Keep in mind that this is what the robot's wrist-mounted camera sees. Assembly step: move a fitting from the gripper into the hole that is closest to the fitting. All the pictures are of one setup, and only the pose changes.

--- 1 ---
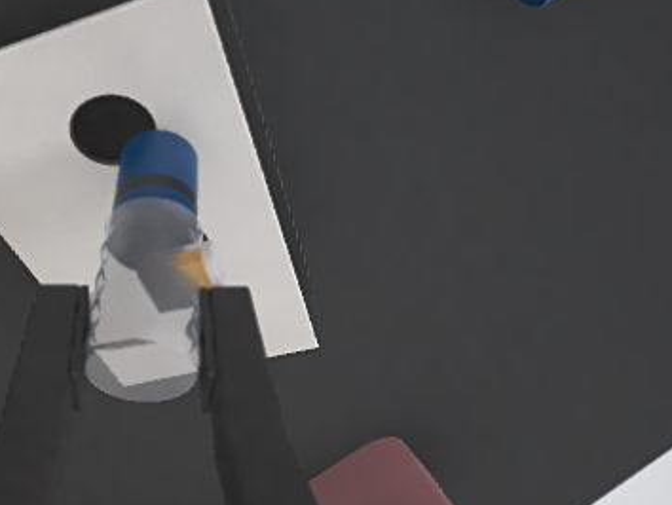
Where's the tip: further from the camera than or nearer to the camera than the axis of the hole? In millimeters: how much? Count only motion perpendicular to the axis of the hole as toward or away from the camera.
5 mm further
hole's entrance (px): [113, 131]
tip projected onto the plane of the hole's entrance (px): [159, 152]
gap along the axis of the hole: 3 mm

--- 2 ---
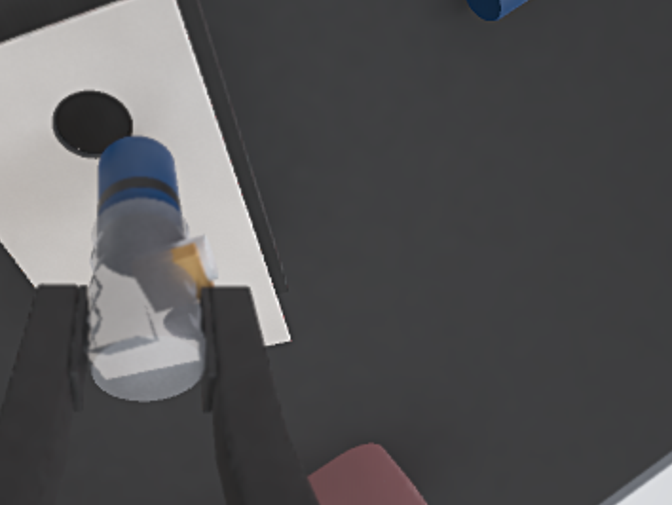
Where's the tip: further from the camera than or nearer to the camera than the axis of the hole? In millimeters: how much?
1 mm further
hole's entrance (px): [92, 126]
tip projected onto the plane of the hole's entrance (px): [137, 135]
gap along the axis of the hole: 12 mm
